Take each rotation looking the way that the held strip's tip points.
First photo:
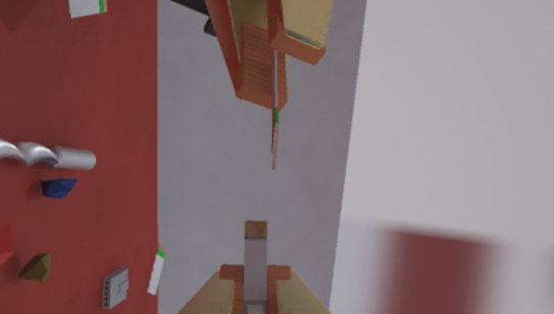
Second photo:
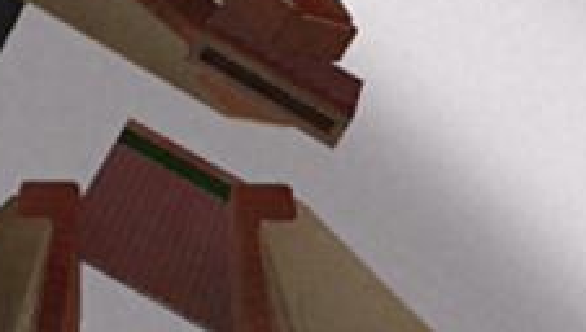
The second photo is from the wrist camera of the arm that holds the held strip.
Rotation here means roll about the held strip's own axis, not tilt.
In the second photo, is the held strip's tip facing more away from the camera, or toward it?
away
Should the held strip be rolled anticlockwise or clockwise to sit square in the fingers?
anticlockwise
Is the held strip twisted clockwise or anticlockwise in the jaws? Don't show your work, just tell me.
clockwise
